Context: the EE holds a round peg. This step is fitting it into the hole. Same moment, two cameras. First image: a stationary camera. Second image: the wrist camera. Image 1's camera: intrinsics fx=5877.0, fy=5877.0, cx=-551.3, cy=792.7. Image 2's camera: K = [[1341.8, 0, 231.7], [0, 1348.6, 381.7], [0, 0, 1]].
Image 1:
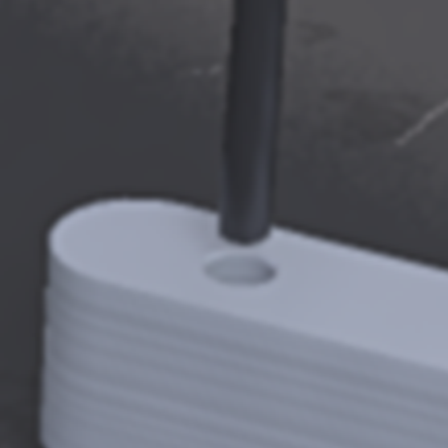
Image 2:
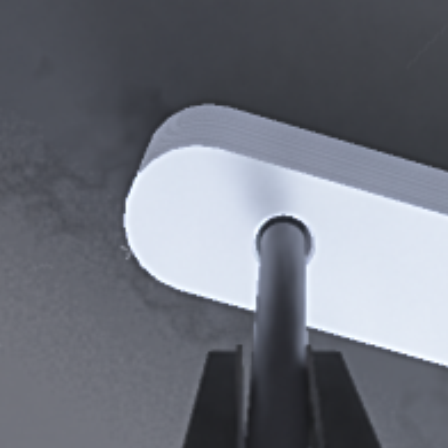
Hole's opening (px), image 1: x=240, y=267
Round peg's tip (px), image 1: x=243, y=235
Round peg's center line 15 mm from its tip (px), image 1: x=252, y=116
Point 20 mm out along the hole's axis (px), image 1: x=251, y=108
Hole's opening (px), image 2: x=283, y=243
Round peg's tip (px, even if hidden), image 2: x=283, y=243
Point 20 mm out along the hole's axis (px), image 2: x=282, y=294
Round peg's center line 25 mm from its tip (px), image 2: x=280, y=309
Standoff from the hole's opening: 3.4 mm
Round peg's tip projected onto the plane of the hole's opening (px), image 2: x=283, y=235
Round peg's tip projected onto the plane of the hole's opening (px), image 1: x=241, y=262
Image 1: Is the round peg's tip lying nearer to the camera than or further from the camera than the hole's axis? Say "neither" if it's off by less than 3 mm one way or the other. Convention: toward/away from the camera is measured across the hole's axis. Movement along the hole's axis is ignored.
neither
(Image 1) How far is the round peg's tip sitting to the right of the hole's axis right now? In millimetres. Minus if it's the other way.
+0.1
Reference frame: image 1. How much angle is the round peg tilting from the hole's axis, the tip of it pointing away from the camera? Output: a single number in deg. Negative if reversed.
0
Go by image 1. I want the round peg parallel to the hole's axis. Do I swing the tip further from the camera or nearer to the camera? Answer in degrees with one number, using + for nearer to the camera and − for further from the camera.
0
